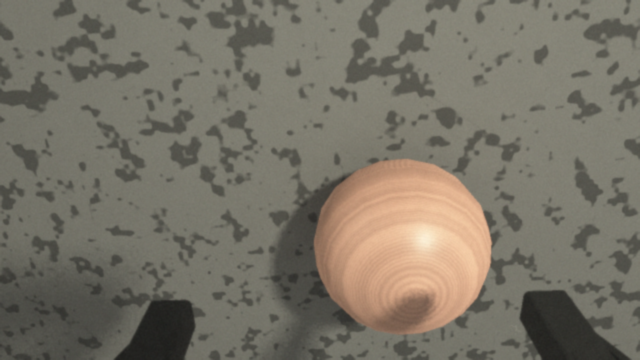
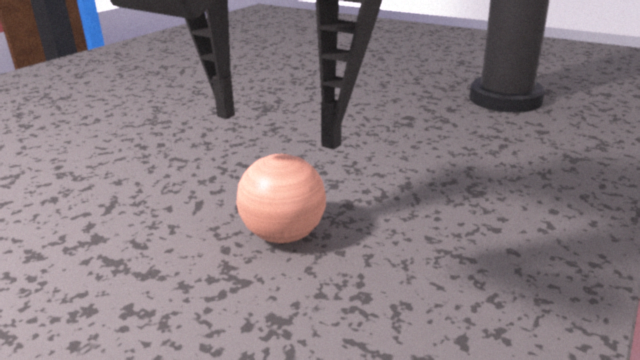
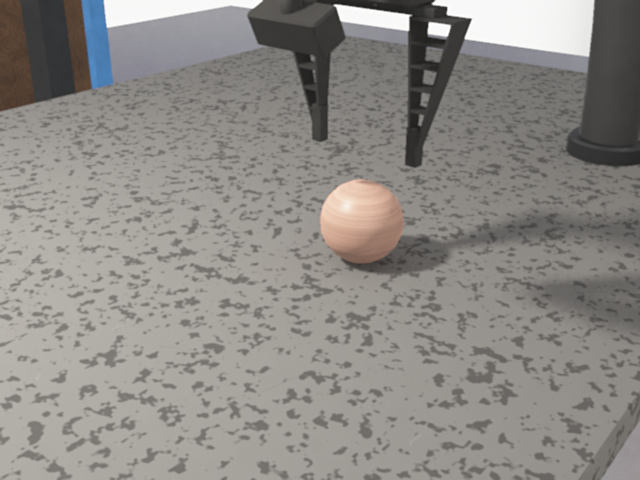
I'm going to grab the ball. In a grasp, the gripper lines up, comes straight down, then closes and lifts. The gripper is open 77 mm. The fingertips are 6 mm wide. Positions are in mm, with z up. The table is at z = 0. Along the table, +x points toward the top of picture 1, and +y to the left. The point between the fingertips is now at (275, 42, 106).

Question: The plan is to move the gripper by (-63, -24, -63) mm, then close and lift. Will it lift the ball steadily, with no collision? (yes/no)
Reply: no

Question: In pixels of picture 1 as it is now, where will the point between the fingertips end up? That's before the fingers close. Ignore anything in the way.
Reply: (400, 332)
